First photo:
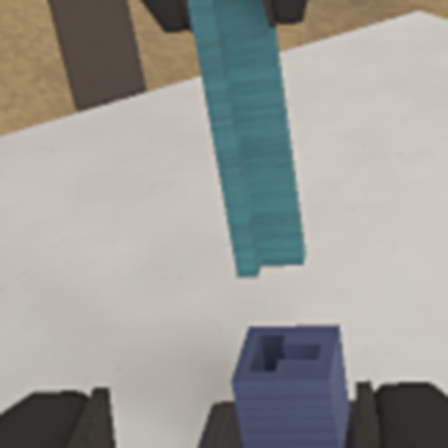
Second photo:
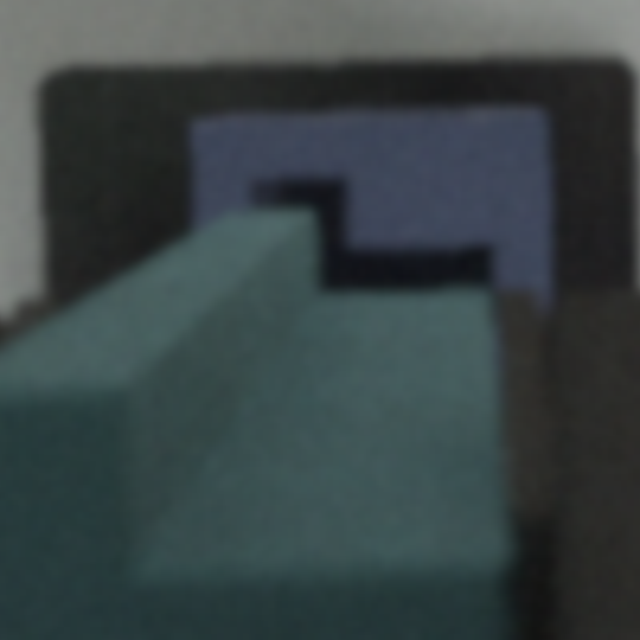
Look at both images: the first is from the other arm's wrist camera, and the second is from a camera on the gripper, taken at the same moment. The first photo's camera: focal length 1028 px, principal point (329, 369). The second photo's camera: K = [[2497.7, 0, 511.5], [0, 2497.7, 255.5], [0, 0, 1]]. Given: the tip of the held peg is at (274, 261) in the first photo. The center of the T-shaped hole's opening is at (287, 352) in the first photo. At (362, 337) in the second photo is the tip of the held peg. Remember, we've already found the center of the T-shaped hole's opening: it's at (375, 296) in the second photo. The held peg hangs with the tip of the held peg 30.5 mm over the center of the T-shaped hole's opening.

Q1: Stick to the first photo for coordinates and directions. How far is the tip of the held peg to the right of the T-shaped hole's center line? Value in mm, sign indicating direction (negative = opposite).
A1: 0
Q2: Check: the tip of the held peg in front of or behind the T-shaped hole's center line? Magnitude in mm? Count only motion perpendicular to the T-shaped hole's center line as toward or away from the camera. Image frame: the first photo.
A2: 0 mm
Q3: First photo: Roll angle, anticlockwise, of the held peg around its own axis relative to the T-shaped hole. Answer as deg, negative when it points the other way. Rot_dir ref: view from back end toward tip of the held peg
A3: 0
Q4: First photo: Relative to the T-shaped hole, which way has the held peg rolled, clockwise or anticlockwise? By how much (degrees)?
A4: 0 degrees
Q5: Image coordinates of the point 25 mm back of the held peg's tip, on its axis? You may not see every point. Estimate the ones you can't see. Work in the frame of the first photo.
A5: (261, 179)
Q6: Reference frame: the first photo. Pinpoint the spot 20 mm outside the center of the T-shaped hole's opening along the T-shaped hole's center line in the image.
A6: (278, 294)
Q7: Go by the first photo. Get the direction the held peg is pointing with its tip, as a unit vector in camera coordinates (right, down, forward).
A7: [0.10, 0.81, 0.57]
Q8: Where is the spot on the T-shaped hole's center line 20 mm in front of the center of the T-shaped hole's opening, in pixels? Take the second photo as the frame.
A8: (364, 321)
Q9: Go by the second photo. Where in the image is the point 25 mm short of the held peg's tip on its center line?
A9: (343, 383)
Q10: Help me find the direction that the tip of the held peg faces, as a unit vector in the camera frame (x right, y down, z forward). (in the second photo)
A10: [-0.02, -0.08, 1.00]
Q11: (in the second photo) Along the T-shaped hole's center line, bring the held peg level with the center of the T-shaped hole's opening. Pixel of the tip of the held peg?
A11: (378, 296)
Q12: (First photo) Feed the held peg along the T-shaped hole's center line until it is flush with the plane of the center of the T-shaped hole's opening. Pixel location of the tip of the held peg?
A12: (287, 352)
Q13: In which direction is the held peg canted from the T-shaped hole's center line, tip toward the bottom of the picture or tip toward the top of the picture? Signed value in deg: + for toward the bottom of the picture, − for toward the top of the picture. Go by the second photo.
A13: 0
